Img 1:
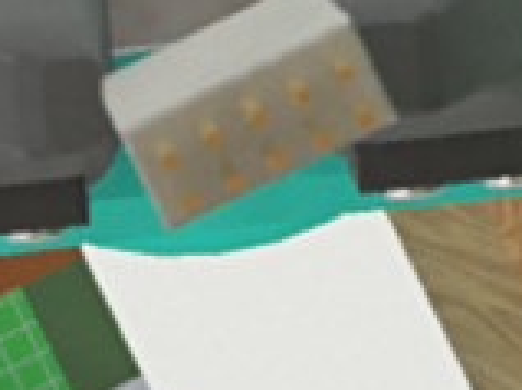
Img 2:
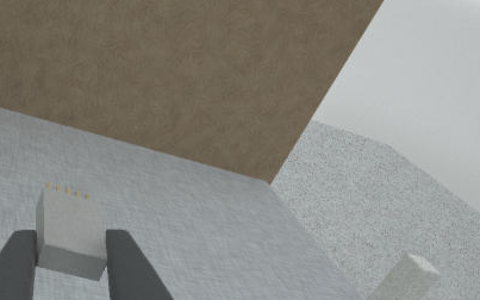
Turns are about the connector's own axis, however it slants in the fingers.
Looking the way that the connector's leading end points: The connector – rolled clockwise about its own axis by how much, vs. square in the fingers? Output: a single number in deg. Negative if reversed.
19
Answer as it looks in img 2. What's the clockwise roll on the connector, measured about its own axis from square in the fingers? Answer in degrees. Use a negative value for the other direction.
19
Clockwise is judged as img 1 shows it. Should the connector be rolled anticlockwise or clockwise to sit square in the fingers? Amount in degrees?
19 degrees clockwise
